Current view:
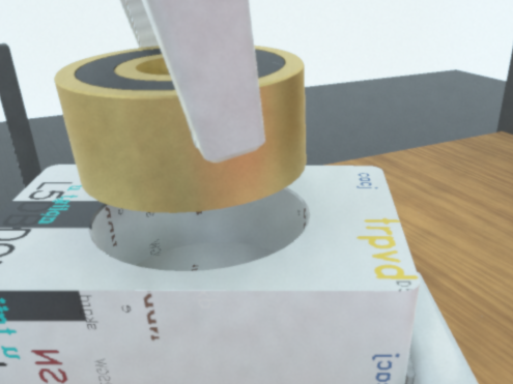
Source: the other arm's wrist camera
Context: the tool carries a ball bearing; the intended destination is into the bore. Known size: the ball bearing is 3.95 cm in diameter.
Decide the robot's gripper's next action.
It's lined up and straight, so push it straight in.

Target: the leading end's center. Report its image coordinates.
(196, 164)

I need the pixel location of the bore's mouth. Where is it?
(202, 214)

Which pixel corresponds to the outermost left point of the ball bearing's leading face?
(81, 174)

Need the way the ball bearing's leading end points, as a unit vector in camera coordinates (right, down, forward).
[0.02, 0.83, 0.55]

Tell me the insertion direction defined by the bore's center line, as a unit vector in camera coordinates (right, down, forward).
[-0.01, 0.83, 0.55]

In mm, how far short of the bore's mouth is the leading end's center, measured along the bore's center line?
9.8 mm

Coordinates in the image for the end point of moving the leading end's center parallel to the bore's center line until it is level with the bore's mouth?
(201, 214)
